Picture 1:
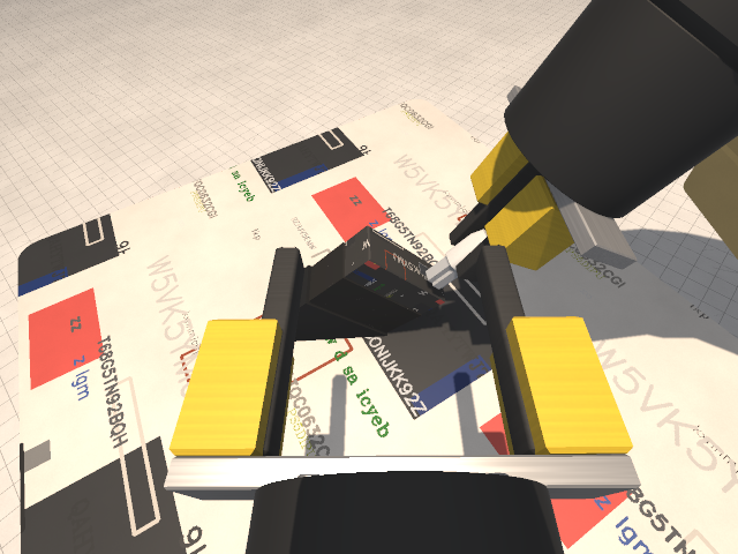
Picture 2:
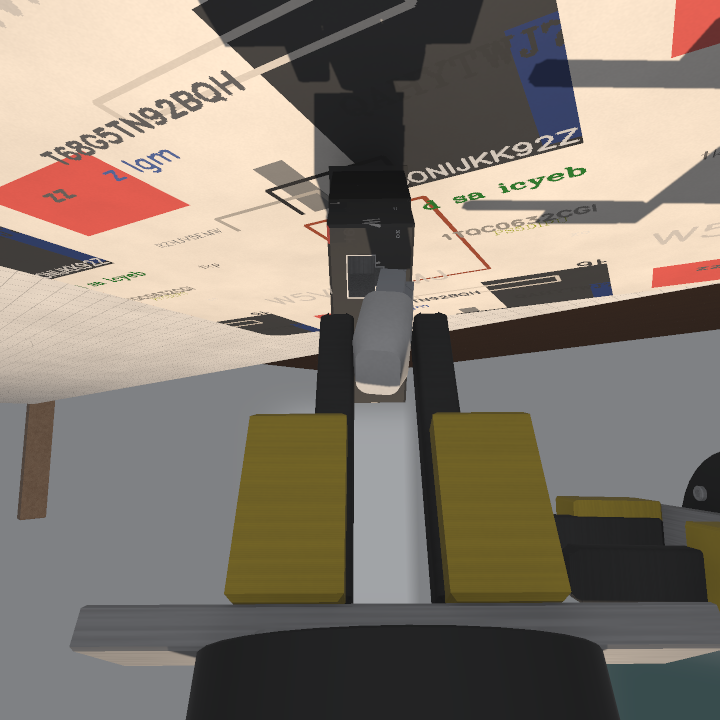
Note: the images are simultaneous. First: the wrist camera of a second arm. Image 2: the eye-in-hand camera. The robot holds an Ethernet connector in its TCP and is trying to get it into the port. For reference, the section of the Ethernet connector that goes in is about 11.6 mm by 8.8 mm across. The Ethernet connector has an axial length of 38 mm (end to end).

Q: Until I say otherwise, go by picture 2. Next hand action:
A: Swing the Ethernet connector's tail end 8° to the right, pivoting on its leading end. Shift the Ethernet connector 8.3 mm to the left and 1.8 mm toward the viewer. Then slide it straight in.

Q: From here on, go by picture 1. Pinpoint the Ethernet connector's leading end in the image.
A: (433, 280)

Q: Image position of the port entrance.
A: (426, 272)

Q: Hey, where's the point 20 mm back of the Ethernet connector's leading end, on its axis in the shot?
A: (462, 259)

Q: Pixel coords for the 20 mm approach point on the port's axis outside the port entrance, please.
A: (455, 255)

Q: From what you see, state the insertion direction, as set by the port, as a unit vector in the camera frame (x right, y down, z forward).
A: [-0.69, 0.44, 0.58]

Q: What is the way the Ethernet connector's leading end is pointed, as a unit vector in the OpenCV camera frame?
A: [-0.68, 0.54, 0.50]

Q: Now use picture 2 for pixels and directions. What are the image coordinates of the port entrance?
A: (361, 277)

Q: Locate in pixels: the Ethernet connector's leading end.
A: (392, 288)

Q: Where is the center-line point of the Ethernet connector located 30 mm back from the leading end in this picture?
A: (381, 352)

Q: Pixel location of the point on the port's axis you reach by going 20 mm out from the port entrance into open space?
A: (361, 314)

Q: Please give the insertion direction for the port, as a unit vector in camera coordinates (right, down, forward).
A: [0.00, -0.58, 0.82]

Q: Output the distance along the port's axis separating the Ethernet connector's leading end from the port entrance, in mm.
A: 4.3 mm

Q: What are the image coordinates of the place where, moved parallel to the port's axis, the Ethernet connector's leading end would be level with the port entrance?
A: (392, 281)

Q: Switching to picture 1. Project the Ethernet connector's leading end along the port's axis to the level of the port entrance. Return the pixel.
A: (427, 283)
